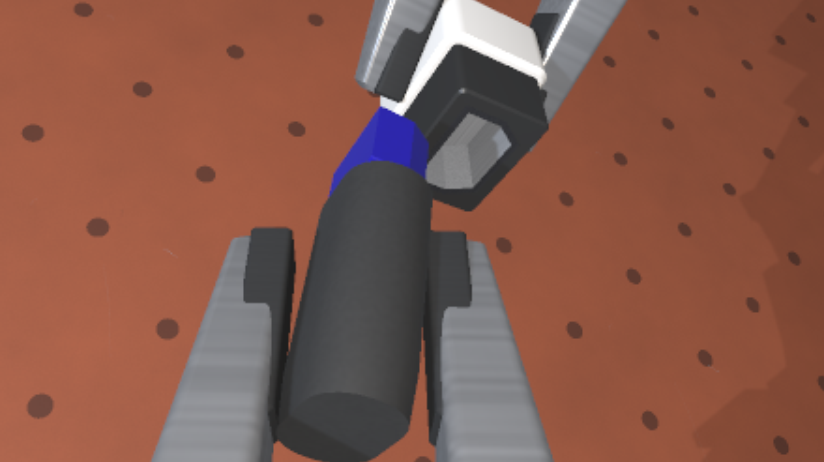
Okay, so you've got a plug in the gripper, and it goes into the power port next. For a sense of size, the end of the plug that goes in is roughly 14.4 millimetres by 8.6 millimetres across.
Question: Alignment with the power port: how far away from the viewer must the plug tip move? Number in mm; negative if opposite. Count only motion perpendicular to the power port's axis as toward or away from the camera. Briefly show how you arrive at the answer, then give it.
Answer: Tip at (383, 152), power port at (466, 157)
Gap along the axis ≈ 7.2 mm
Pushed straight in, it lands at (383, 119)
Its miss has a component of 44.7 px toward the viewer
Scale that way ≈ 5.0 px/mm
Offset = 44.7 / 5.0 = 8.9 mm
Answer: +8.9
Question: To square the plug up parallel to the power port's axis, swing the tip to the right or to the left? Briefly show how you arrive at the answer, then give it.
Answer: Tip at (383, 152)
30 mm back along its center line: (355, 334)
If it were straight, that would be at (385, 339)
The difference has a component of 29.5 px to the left
At about 9.08 px/mm, that's 29.5 / 9.08 = 3.2 mm
Its tail end leans asin(3.2 / 30) = 6° that way, so its tip points to the right
Answer: Left
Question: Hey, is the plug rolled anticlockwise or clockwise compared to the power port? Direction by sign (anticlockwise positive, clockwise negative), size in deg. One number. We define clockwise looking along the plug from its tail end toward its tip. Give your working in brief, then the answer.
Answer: Across its tip, its midline runs from (356, 140) to (410, 165)
Matched to the power port, that would run from (356, 140) to (410, 165)
So it's rolled about 0°
Answer: 0
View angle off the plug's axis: 42 degrees
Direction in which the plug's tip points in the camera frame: [0.12, -0.72, 0.68]
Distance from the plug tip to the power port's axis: 14.9 mm
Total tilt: 6 degrees
